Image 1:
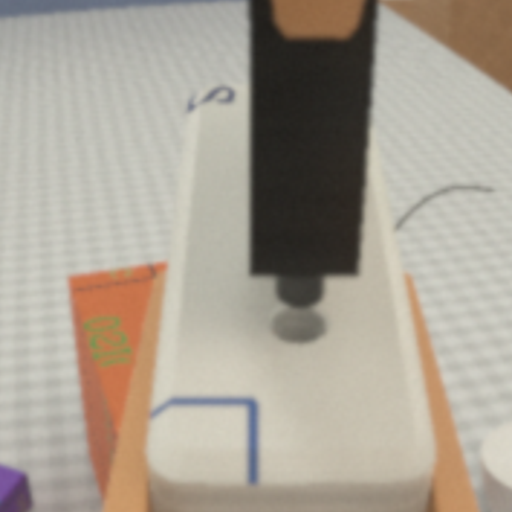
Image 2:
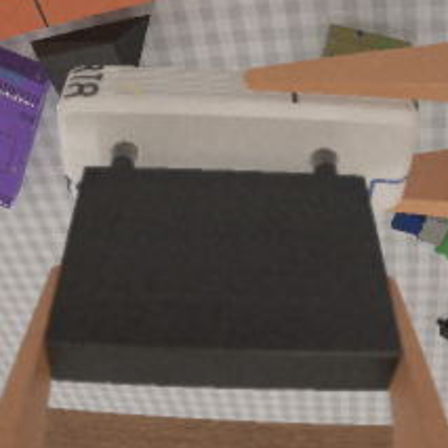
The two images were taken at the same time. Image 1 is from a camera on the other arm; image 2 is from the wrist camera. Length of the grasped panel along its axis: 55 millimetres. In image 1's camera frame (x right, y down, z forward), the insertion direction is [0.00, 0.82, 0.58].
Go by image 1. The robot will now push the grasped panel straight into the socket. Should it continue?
Yes. It's lined up and straight, so guide it straight in.
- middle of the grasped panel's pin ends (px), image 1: [293, 184]
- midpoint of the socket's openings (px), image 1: [292, 208]
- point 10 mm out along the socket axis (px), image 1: [294, 141]
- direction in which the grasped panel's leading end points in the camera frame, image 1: [0.00, 0.81, 0.58]
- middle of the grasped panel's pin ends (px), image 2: [224, 166]
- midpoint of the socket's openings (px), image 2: [224, 156]
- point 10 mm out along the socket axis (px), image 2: [224, 185]
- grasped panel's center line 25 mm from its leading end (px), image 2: [223, 245]
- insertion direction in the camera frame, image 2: [0.03, -0.70, 0.72]
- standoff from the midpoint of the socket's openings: 4 mm
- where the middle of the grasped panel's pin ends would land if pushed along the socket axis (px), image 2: [224, 156]
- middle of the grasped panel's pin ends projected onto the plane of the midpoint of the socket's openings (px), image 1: [292, 207]
